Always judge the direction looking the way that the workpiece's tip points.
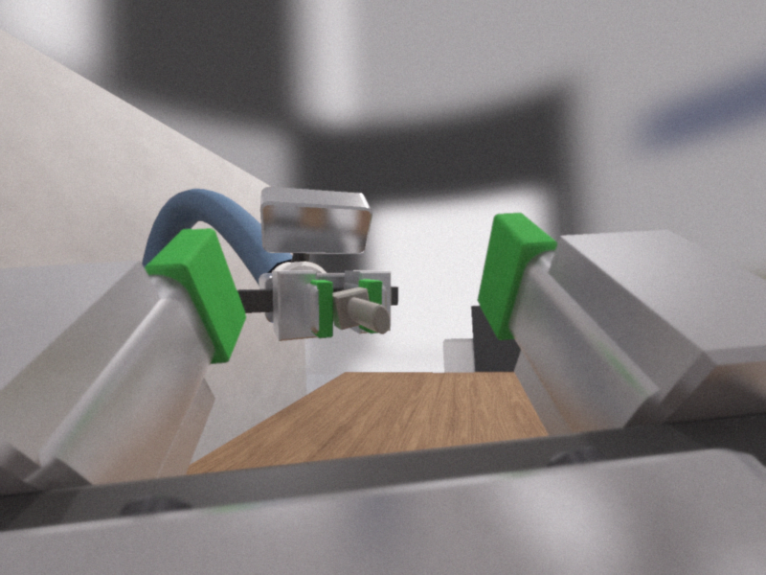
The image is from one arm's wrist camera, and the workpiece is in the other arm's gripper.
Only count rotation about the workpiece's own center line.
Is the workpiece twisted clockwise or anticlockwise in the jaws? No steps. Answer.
clockwise

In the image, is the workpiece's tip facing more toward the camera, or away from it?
toward

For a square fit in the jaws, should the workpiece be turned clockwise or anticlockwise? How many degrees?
anticlockwise, 11°
